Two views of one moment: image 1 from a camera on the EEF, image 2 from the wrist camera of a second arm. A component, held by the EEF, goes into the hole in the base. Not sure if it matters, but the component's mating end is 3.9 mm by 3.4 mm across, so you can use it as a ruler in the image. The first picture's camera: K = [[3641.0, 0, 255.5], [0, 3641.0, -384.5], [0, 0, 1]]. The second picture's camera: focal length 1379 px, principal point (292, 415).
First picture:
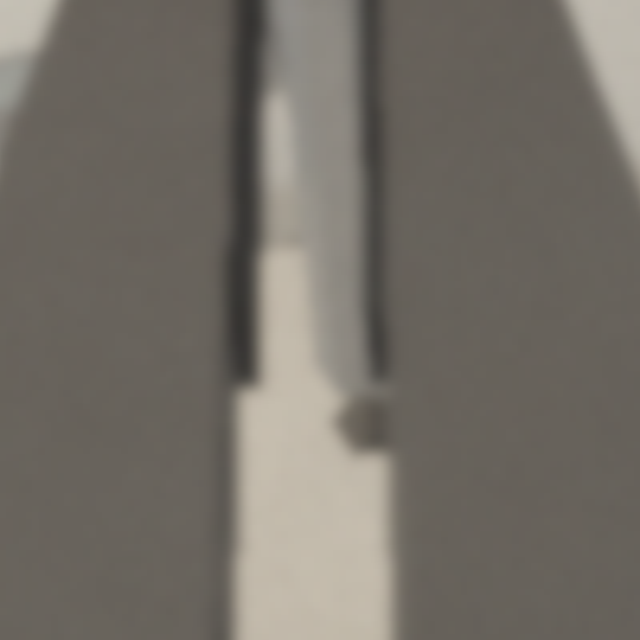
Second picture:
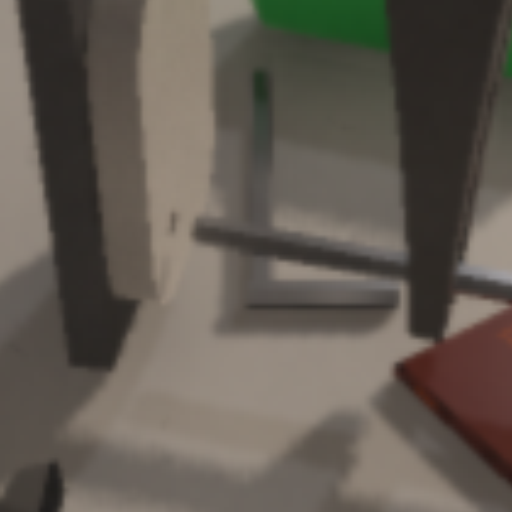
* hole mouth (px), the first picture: (379, 419)
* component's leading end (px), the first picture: (359, 367)
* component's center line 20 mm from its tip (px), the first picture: (330, 57)
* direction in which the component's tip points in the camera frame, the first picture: [0.08, 0.77, 0.63]
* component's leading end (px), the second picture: (195, 228)
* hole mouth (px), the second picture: (173, 223)
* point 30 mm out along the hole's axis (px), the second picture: (408, 252)
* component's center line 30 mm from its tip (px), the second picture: (426, 272)
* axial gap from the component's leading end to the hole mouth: 2.7 mm
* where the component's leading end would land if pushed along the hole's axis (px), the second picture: (174, 225)
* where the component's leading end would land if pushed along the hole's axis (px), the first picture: (368, 405)
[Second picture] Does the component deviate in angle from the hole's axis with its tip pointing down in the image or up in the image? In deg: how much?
up, 3.5°
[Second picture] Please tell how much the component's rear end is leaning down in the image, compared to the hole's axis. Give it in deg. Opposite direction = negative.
3.5
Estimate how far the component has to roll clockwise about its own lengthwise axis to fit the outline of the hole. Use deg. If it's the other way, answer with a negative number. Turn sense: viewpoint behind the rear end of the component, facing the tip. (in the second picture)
2.5
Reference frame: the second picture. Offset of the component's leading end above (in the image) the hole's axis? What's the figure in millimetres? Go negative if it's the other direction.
-0.3
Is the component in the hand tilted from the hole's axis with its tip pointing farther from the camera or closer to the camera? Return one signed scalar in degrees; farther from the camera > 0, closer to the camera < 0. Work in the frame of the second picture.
4.3
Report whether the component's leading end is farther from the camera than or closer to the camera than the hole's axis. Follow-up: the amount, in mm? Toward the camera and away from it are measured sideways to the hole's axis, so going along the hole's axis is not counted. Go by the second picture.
farther, 0.9 mm
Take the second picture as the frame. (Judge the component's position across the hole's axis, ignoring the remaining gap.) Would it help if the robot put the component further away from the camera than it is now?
No
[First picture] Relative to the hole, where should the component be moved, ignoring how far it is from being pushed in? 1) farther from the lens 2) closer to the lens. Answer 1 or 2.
2
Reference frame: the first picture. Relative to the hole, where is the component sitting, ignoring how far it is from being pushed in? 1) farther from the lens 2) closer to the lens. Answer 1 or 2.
1
